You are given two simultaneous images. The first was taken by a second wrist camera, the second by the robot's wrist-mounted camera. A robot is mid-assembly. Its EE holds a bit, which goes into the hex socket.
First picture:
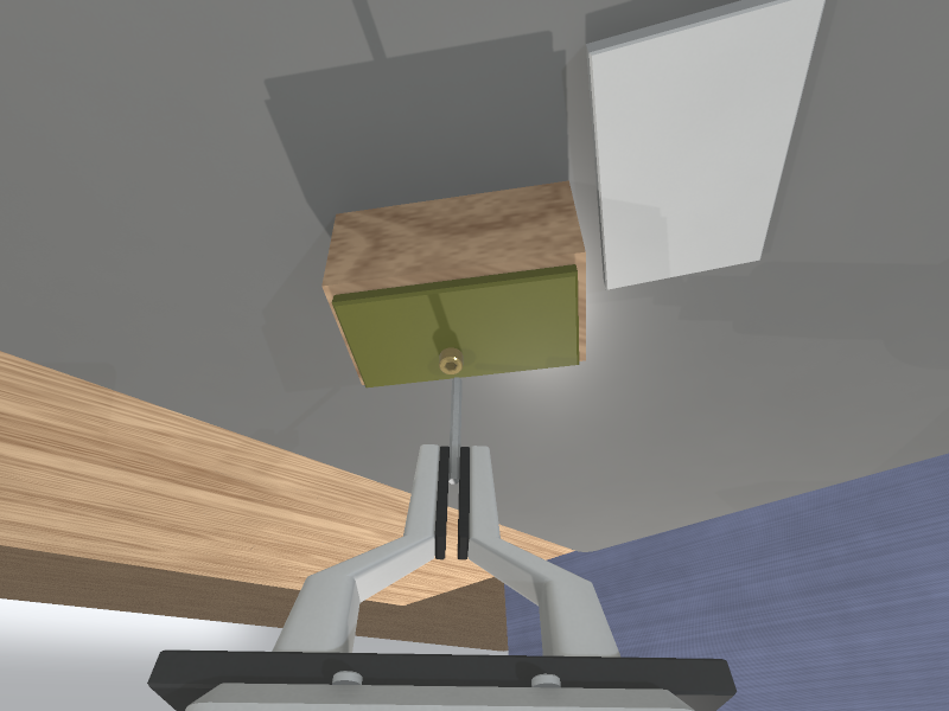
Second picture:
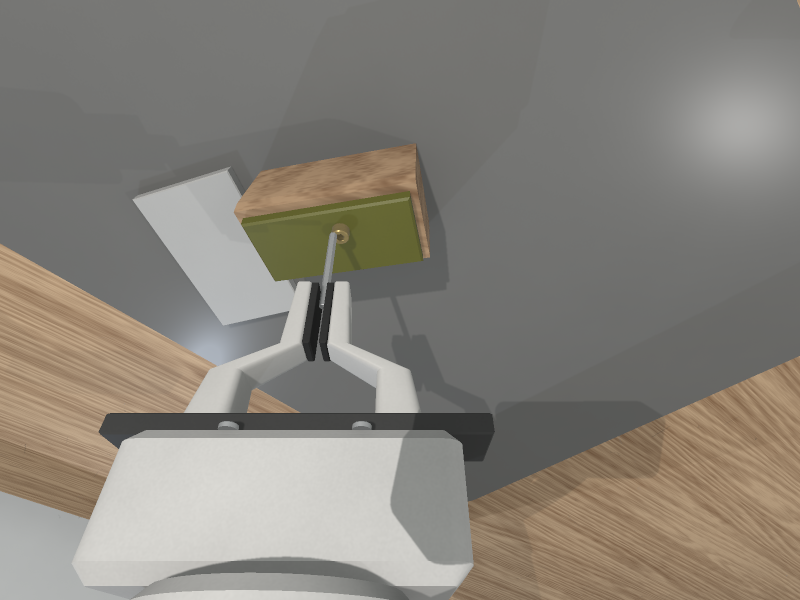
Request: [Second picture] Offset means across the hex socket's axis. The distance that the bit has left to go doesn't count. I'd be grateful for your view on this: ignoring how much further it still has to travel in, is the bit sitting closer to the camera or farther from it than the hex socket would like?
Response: closer
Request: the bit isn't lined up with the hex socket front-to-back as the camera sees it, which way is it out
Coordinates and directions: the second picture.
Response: forward, toward the camera
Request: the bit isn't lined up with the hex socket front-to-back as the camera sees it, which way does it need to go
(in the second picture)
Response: back, away from the camera
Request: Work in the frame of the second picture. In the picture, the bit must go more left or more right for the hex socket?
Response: More right
